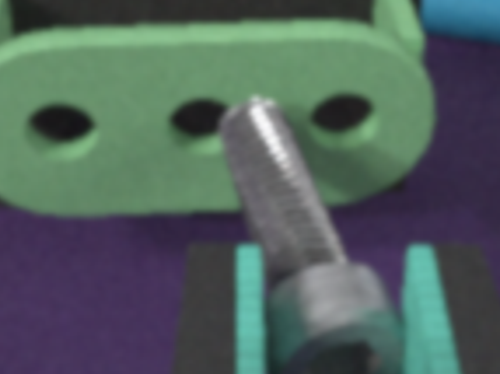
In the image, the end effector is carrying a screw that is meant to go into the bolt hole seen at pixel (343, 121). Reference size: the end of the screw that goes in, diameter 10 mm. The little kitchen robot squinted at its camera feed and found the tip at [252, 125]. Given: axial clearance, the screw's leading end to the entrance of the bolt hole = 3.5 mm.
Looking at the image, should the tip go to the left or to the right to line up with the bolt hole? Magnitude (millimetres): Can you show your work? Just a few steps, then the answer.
Tip at [252, 125], bolt hole at [343, 121]
Gap along the axis ≈ 3.5 mm
Pushed straight in, it lands at [250, 109]
Its miss has a component of 89.6 px to the left
Scale that way ≈ 7.04 px/mm
Offset = 89.6 / 7.04 = 12.7 mm
Answer: 12.7 mm right
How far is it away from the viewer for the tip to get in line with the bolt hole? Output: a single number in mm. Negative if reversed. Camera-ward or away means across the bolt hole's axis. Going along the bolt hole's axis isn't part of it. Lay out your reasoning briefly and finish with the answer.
Tip at [252, 125], bolt hole at [343, 121]
Gap along the axis ≈ 3.5 mm
Pushed straight in, it lands at [250, 109]
Its miss has a component of 26.0 px toward the viewer
Scale that way ≈ 5.5 px/mm
Offset = 26.0 / 5.5 = 4.7 mm
Answer: 4.7
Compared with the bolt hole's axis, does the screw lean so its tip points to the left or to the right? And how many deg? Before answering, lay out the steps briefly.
Tip at [252, 125]
30 mm back along its center line: [315, 296]
If it were straight, that would be at [271, 301]
The difference has a component of 44.5 px to the right
At about 8.89 px/mm, that's 44.5 / 8.89 = 5.0 mm
Its back end leans asin(5.0 / 30) = 10° that way, so its tip points to the left
Answer: 10° left
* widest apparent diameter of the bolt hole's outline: 72 px
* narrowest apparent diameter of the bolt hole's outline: 55 px
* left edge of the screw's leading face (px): [219, 135]
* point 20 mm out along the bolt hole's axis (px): [367, 225]
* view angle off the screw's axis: 42°
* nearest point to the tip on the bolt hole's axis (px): [347, 137]
